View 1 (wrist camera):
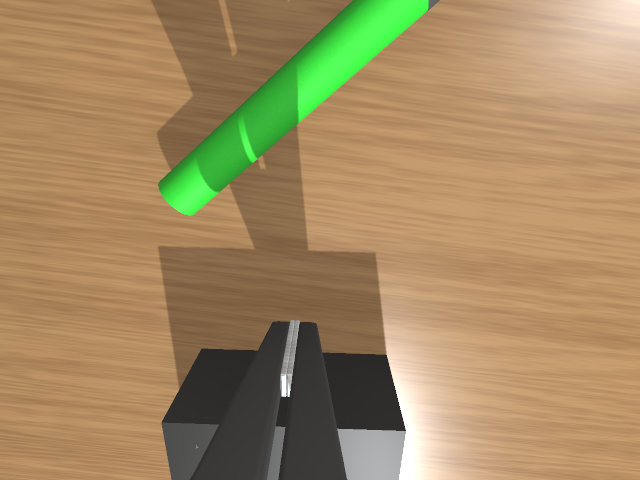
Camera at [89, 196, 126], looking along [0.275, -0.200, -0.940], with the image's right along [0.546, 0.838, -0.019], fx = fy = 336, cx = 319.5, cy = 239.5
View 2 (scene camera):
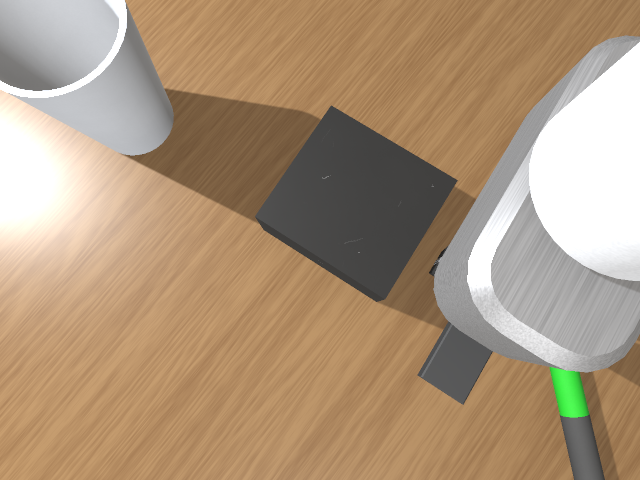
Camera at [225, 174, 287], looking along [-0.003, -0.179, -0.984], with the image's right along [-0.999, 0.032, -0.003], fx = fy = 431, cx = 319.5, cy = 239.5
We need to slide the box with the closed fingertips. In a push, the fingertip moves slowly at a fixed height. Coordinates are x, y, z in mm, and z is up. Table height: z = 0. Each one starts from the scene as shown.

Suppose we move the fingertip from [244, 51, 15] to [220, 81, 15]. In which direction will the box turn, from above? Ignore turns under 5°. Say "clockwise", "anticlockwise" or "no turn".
no turn

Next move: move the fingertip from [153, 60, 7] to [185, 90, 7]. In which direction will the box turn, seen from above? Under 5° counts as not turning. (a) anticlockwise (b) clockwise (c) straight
c

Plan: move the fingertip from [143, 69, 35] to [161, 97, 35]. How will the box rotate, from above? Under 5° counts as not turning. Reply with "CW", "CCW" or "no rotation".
CW
